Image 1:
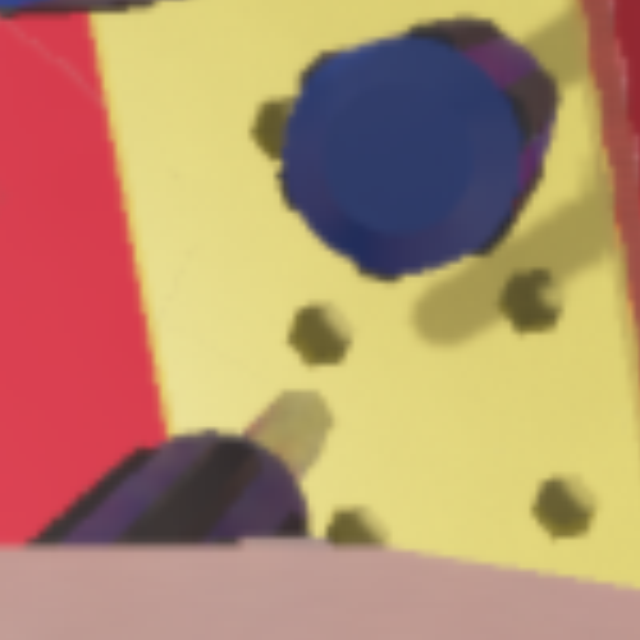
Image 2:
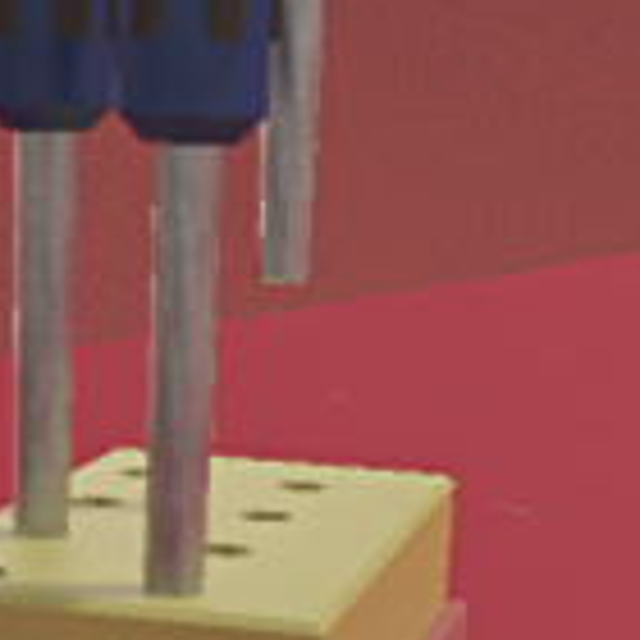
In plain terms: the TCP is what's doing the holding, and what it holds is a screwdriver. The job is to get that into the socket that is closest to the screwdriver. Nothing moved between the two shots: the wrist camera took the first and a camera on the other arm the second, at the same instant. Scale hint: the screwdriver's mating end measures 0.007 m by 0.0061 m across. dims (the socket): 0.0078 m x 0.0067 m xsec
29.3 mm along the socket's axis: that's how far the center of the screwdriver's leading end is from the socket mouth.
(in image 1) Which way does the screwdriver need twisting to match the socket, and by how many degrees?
Counterclockwise, 11°
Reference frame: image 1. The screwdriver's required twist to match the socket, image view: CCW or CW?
CCW
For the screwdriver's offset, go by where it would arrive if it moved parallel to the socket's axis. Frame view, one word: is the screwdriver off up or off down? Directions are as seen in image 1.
down
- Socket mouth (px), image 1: (320, 334)
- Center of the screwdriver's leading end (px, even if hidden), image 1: (301, 420)
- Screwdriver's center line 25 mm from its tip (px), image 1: (267, 461)
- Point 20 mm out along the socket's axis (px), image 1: (298, 358)
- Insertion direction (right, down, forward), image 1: [0.20, -0.24, 0.95]
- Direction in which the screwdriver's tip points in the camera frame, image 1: [0.20, -0.24, 0.95]
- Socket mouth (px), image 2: (265, 516)
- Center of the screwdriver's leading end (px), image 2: (281, 281)
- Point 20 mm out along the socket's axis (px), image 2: (273, 360)
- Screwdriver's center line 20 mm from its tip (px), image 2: (290, 116)
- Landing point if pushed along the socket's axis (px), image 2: (269, 508)
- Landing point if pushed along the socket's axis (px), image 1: (334, 380)
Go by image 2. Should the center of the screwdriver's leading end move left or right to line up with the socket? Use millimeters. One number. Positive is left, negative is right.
0.5
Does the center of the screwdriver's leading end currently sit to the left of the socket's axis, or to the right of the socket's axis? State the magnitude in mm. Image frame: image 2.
Right, 0.5 mm
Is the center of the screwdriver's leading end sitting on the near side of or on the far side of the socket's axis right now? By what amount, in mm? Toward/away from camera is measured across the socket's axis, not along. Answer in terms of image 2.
Far side, 5.2 mm
